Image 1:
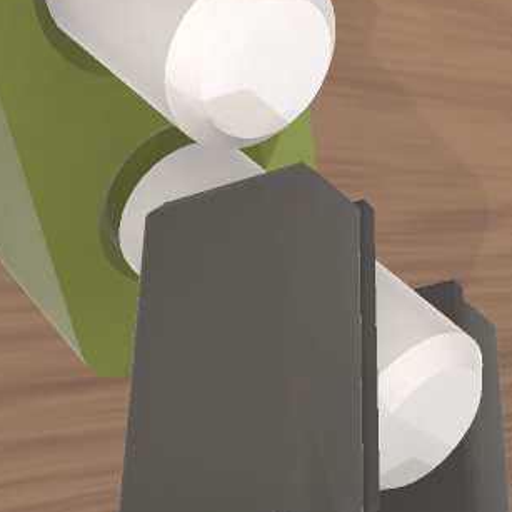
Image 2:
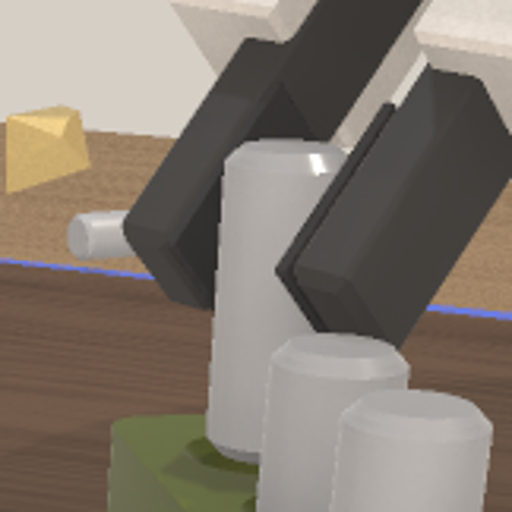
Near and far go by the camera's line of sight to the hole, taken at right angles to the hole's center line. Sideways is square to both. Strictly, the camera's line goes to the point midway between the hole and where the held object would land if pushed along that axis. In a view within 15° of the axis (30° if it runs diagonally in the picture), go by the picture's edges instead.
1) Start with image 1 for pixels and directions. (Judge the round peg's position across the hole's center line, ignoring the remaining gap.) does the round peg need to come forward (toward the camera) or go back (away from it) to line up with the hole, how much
back, 0.7 mm
